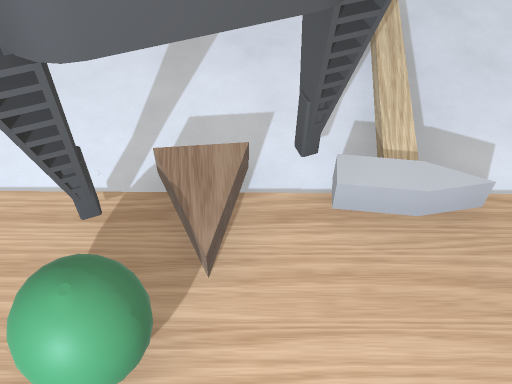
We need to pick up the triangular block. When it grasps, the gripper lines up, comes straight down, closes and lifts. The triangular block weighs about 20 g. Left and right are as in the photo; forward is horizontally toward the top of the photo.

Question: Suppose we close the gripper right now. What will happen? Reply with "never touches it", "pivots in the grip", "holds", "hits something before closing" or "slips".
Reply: holds
